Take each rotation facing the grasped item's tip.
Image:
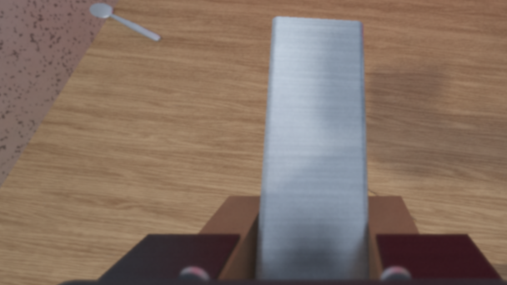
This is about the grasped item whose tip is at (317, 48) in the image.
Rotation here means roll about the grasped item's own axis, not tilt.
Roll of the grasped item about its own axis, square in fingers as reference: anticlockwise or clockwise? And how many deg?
anticlockwise, 4°
